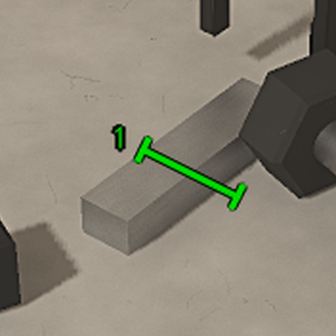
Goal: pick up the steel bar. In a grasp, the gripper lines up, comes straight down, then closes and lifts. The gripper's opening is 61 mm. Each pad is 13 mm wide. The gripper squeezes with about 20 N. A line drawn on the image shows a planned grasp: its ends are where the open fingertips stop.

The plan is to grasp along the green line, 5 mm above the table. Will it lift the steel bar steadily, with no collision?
Yes
